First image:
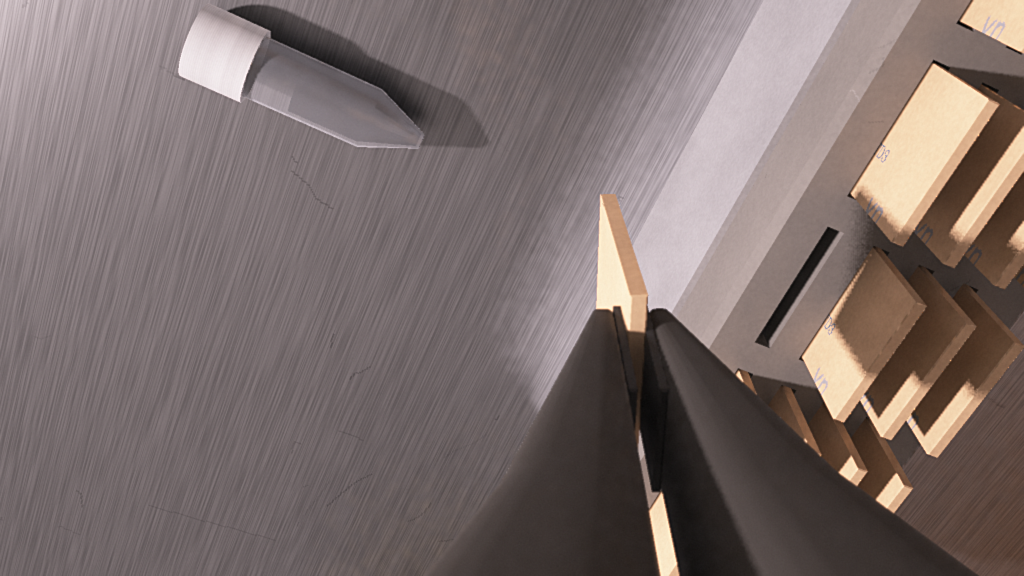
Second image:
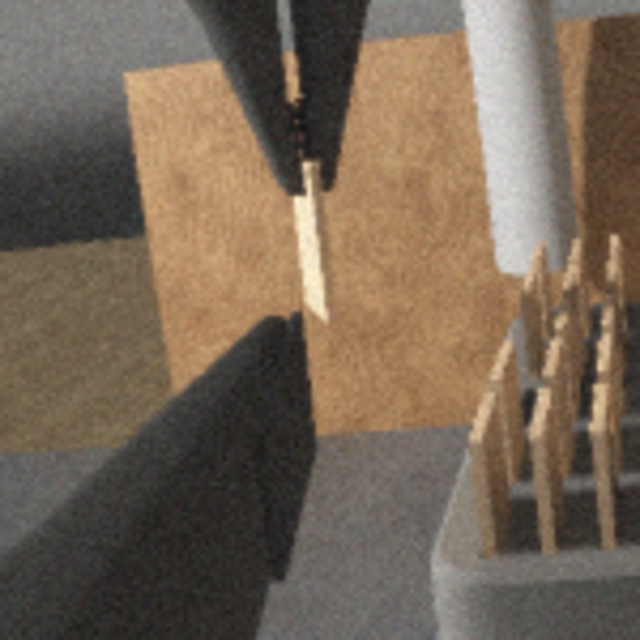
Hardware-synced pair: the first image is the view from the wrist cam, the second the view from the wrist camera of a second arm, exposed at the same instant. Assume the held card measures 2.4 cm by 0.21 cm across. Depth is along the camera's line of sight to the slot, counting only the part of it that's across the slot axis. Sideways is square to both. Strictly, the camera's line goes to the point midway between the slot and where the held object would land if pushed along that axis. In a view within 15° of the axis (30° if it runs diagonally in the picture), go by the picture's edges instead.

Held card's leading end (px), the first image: [604, 269]
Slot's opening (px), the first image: [797, 289]
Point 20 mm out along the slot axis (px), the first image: [830, 347]
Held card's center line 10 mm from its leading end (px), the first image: [612, 300]
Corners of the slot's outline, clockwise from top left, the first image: [827, 226], [844, 233], [769, 348], [754, 342]
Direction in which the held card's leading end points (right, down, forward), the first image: [-0.02, -0.45, 0.89]
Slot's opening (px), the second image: [527, 406]
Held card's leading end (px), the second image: [321, 313]
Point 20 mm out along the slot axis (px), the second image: [516, 312]
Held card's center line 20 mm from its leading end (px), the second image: [309, 217]
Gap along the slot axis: 23 mm
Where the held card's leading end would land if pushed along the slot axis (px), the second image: [337, 421]
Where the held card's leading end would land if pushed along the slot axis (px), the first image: [593, 208]
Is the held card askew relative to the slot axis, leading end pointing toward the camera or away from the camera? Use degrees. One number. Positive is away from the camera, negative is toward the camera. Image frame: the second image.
-1.1
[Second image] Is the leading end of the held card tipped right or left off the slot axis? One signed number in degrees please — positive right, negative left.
-1.2
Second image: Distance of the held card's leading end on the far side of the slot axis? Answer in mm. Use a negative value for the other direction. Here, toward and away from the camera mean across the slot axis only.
7
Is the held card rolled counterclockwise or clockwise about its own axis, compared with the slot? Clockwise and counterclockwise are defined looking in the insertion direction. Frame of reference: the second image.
Counterclockwise
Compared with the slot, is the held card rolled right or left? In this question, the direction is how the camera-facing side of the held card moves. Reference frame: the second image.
Right
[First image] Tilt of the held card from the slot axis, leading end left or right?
Left
